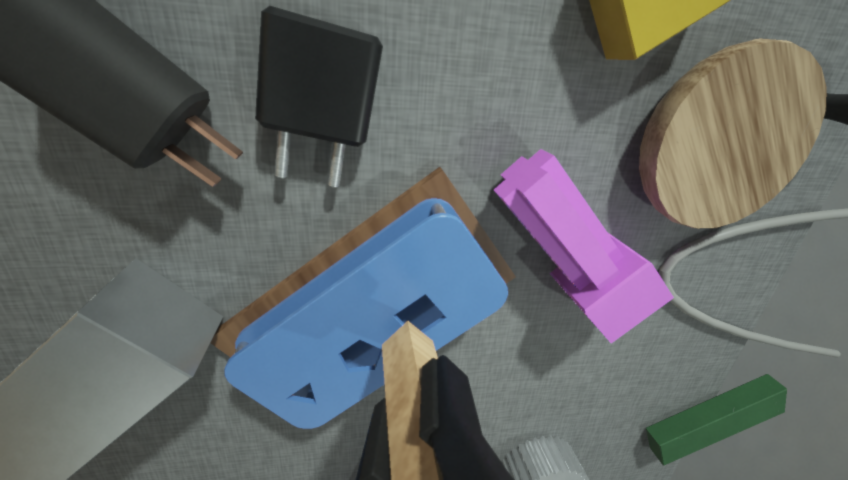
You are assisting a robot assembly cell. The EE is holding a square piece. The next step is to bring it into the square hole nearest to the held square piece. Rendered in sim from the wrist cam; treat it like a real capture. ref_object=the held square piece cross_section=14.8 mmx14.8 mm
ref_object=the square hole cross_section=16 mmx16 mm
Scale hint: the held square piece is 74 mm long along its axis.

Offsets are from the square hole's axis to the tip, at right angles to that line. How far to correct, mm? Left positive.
-7 mm
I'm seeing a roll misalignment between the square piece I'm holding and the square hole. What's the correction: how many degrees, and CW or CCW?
8° CW
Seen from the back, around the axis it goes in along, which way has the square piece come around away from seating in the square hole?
Counterclockwise
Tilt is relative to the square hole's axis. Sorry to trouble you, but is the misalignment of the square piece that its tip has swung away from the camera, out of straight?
Yes
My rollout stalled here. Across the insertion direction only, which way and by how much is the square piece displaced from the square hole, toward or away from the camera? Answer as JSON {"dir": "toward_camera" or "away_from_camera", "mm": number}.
{"dir": "away_from_camera", "mm": 6}
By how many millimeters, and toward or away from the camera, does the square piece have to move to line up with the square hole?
6 mm toward the camera.
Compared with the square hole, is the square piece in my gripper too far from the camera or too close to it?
It's too far from the camera.
